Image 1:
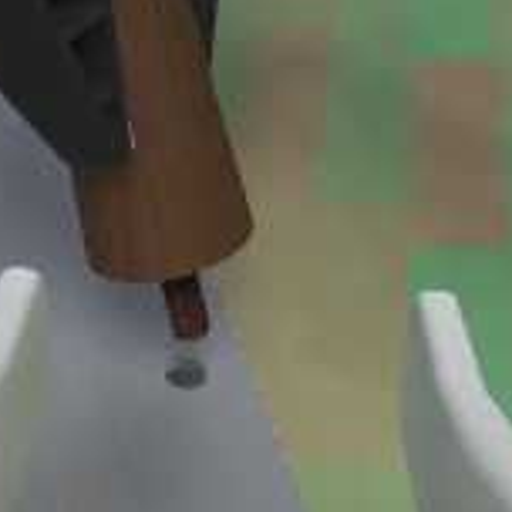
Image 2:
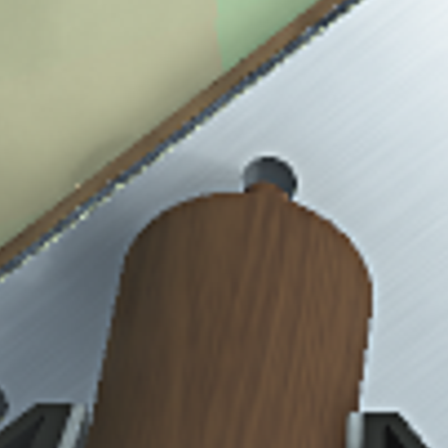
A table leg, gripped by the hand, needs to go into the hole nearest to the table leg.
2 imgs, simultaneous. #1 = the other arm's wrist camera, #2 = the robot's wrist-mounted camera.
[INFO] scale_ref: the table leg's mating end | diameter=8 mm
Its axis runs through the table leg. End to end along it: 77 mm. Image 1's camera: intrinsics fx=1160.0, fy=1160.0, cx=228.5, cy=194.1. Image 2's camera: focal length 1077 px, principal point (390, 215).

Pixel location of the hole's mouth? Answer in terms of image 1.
(186, 373)
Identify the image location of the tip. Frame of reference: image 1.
(192, 331)
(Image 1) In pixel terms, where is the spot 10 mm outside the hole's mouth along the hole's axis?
(191, 339)
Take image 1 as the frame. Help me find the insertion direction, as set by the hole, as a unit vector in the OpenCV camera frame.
[-0.13, 0.79, 0.59]
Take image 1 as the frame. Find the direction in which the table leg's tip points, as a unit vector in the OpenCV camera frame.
[0.19, 0.89, 0.42]
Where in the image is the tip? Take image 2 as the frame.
(264, 202)
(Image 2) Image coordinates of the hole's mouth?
(268, 184)
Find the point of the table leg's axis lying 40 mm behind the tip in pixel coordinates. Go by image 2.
(231, 392)
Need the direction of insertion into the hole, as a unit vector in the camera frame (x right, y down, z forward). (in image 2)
[-0.07, -0.24, 0.97]
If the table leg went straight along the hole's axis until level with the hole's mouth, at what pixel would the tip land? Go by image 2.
(267, 184)
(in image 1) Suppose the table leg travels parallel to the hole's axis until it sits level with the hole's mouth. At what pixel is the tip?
(186, 372)
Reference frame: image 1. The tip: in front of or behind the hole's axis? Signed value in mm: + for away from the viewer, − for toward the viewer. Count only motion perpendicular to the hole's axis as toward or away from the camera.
0.2
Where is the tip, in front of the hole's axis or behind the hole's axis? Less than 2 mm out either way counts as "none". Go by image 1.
none
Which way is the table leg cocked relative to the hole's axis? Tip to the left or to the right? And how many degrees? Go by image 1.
right, 19.0°
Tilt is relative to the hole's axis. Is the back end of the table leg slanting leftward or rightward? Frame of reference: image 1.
It slants leftward.
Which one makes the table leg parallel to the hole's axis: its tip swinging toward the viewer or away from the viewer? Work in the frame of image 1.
away
